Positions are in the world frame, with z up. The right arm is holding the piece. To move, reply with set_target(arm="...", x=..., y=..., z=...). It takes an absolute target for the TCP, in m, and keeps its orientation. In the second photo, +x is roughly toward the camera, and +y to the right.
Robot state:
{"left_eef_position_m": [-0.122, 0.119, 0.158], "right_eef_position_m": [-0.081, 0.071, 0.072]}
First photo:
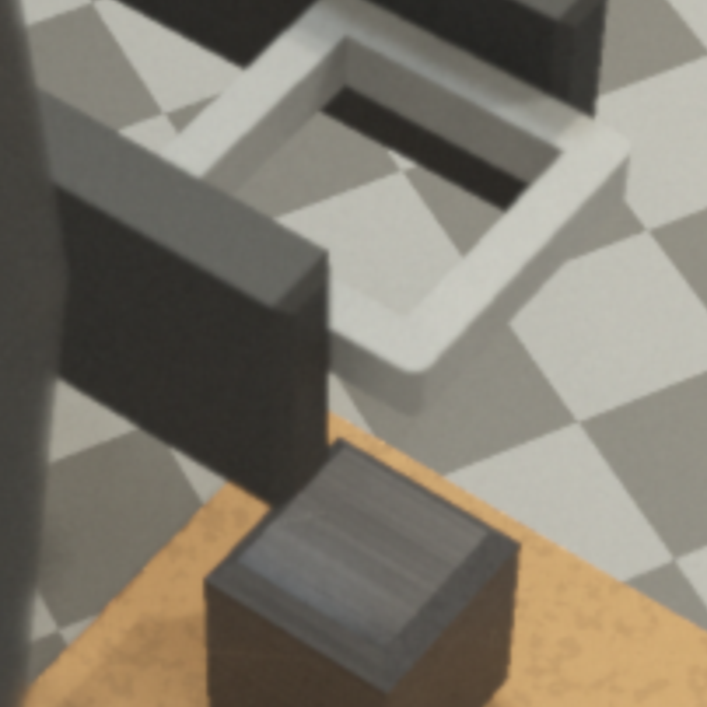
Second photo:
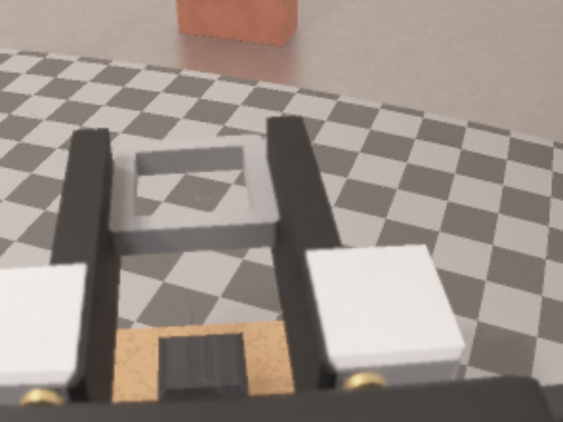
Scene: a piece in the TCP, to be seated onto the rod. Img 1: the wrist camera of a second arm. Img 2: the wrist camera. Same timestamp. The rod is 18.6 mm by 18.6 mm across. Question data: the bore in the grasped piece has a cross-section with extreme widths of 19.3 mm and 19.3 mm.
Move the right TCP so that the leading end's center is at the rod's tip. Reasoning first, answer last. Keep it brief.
Now at [-0.081, 0.071, 0.072]
Move by [0.000, 0.000, -0.040]
x: -0.081 + 0.000 = -0.081
y: 0.071 + 0.000 = 0.071
z: 0.072 - 0.040 = 0.032
Answer: set_target(arm="right", x=-0.081, y=0.071, z=0.032)
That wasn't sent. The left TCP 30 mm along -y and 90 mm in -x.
set_target(arm="left", x=-0.212, y=0.089, z=0.158)
